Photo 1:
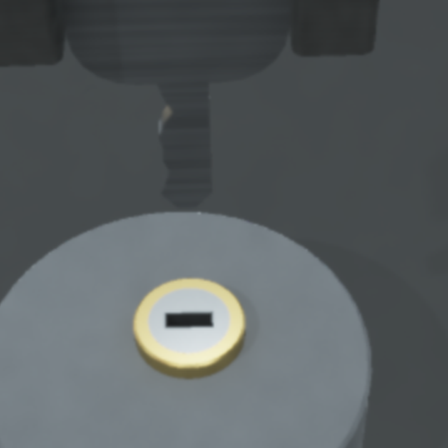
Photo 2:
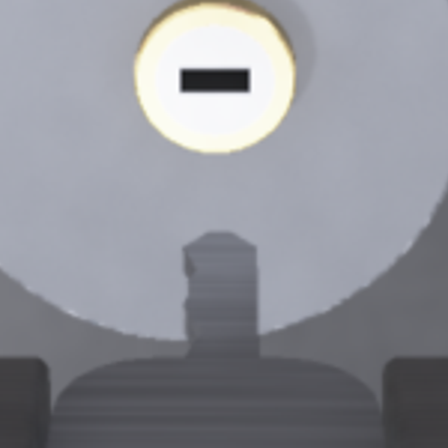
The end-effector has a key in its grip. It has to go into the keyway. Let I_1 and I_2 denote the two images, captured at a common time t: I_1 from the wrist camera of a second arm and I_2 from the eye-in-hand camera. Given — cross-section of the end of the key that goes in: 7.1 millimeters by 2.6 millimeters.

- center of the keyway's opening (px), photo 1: (189, 320)
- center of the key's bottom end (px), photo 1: (186, 201)
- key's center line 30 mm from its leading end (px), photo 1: (177, 30)
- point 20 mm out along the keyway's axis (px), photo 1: (183, 237)
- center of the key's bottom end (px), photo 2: (219, 243)
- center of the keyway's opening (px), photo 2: (215, 80)
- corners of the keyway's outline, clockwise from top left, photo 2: (179, 67), (250, 67), (250, 94), (179, 94)
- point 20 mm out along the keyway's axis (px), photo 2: (212, 161)
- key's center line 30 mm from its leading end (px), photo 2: (216, 421)
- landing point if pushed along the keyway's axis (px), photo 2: (222, 108)
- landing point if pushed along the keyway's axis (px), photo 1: (194, 336)
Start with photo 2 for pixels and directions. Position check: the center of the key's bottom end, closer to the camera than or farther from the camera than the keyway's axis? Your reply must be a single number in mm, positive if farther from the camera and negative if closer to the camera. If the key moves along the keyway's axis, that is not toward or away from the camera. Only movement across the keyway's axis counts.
+3.3
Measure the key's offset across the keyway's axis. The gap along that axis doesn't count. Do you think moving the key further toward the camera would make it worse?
No
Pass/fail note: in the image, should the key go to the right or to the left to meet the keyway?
To the left
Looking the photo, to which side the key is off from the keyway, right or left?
Right
